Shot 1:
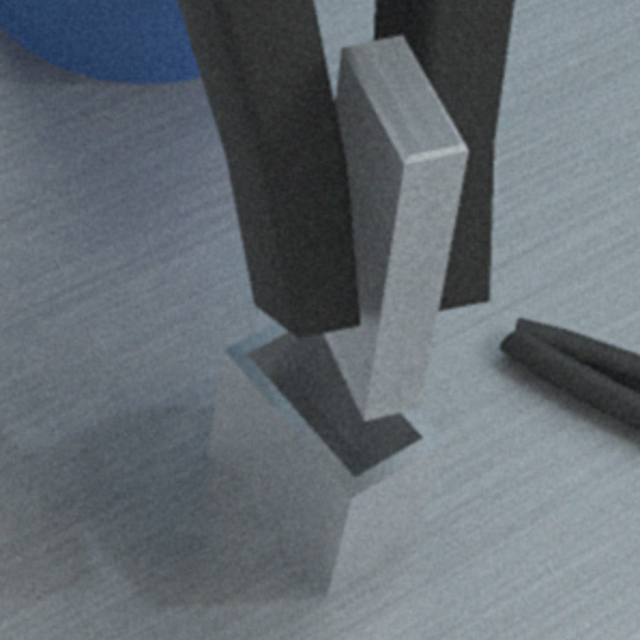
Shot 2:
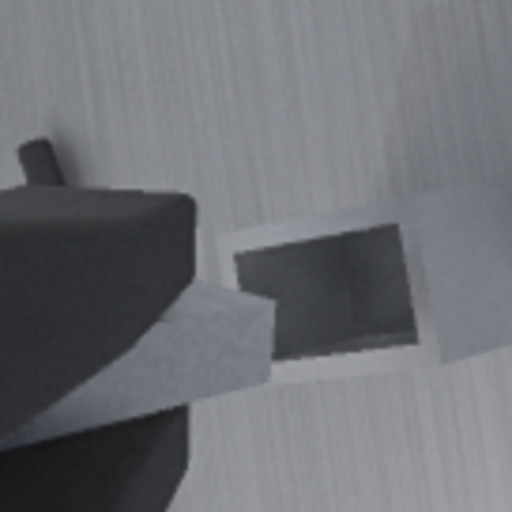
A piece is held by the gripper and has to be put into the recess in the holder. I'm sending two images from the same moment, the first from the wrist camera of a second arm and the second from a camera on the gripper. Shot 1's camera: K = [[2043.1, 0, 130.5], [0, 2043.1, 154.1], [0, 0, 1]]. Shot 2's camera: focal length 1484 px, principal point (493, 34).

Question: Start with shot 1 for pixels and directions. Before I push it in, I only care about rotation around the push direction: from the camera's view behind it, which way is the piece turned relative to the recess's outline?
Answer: Clockwise
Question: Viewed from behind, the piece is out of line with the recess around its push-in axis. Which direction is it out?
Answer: Clockwise
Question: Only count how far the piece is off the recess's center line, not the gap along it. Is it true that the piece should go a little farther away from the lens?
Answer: Yes
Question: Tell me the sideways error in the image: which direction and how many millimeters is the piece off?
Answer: Right, 2.7 mm
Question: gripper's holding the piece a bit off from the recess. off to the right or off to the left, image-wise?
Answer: to the right
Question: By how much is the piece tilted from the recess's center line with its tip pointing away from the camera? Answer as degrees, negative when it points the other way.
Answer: -0.9
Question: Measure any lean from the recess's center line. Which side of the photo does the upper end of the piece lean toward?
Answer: The left.
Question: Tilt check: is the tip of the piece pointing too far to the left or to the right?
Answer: right
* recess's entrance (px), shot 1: (334, 395)
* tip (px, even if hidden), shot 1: (363, 358)
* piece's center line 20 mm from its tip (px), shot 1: (379, 254)
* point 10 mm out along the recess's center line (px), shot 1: (344, 349)
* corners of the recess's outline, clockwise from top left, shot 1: (246, 353), (314, 317), (423, 437), (354, 477)
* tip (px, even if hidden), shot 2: (202, 319)
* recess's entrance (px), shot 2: (321, 296)
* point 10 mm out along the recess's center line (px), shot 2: (247, 313)
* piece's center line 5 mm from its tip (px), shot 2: (162, 327)
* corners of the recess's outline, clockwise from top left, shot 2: (232, 253), (398, 221), (419, 344), (251, 365)
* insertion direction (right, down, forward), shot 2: [0.60, -0.01, 0.80]
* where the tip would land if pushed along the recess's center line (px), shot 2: (295, 298)
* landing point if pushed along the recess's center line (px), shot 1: (350, 415)
